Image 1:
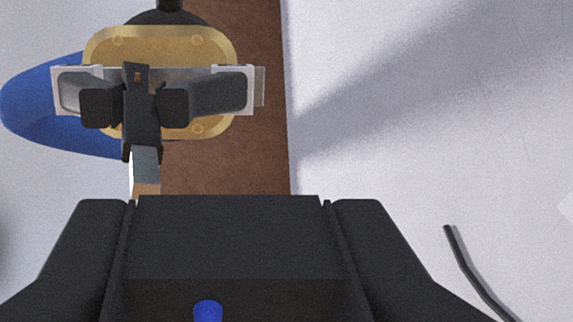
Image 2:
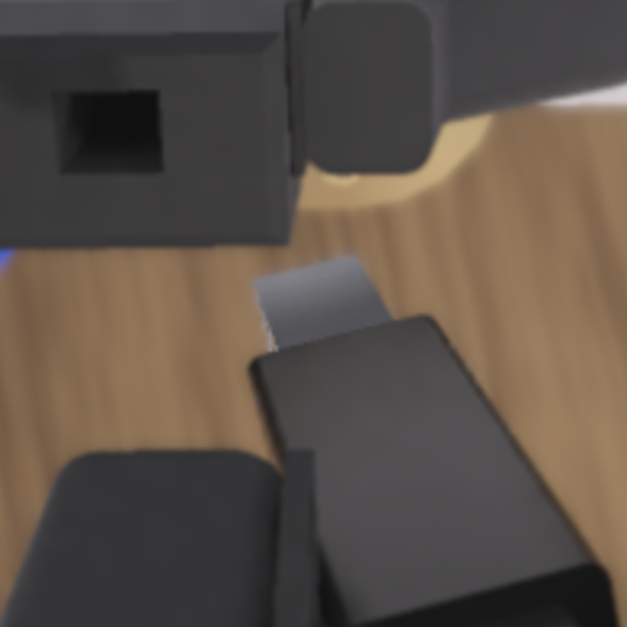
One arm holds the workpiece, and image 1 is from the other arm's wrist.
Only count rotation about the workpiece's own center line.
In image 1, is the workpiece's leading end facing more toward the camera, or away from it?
toward
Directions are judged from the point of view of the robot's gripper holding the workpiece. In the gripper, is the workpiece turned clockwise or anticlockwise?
anticlockwise
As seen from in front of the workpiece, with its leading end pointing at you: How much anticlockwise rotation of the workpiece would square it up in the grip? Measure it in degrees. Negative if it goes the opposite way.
11
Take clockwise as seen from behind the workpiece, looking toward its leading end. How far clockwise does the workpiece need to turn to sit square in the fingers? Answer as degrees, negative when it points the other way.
11
